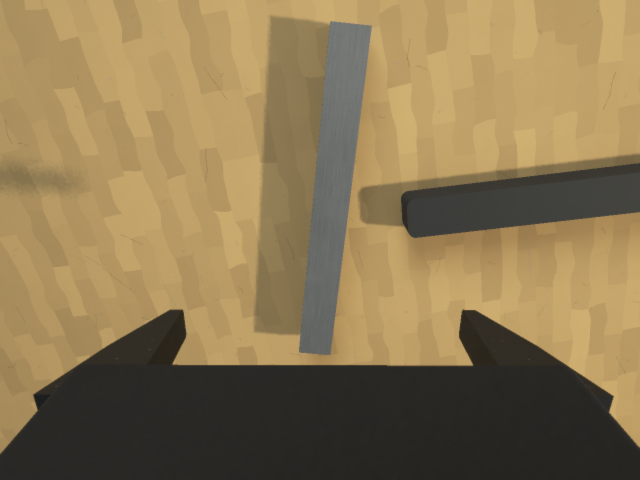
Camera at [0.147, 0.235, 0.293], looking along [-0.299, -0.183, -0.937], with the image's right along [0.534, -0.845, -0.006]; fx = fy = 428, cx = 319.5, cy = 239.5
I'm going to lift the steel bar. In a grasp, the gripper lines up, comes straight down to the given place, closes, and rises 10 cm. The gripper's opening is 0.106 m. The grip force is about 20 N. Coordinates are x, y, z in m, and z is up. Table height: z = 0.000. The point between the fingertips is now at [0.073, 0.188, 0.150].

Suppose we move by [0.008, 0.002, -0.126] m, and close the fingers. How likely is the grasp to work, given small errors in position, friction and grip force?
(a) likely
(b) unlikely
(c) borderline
c
